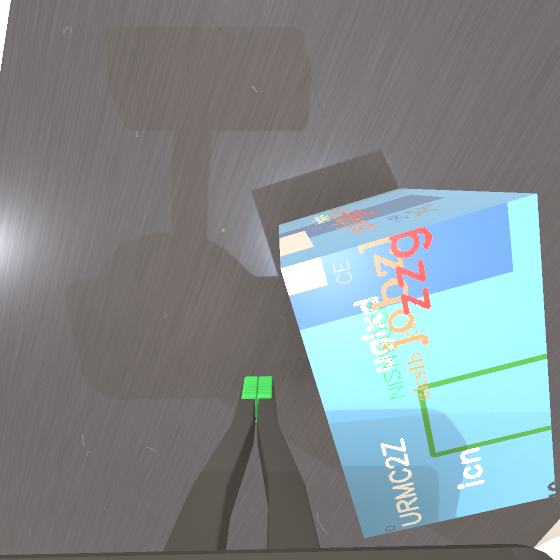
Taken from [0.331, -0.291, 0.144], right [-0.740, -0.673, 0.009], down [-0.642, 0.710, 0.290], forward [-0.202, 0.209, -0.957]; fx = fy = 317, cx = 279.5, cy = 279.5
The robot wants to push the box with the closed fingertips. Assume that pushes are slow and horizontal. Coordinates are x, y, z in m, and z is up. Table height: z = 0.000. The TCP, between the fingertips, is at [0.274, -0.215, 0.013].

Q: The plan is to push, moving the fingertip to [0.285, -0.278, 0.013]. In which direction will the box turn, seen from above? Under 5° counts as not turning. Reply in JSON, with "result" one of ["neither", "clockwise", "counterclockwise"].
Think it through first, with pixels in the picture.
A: The push goes from [259, 388] to [335, 280].
In the picture, it goes mostly up.
The center of mass is at [385, 329]. Projected to the push's height, it's at [366, 304].
The push's line passes left of the center of mass.
Pushing up, left of the center of mass, turns it clockwise.
Answer: {"result": "clockwise"}
